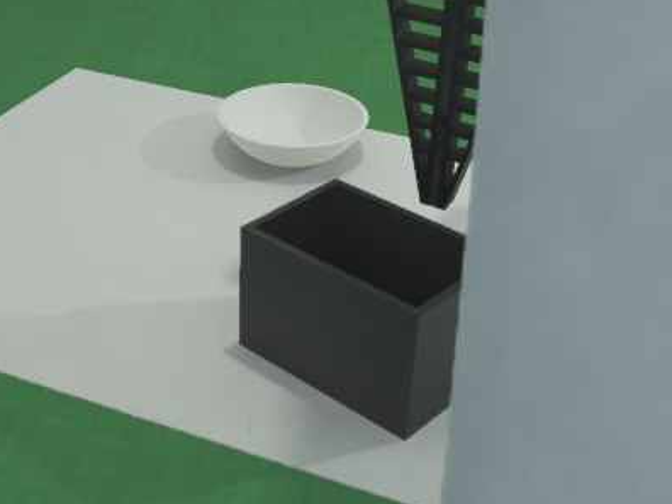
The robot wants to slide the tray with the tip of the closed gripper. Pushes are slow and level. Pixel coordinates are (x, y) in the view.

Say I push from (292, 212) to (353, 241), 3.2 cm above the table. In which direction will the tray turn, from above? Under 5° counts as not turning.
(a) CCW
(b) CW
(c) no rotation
b
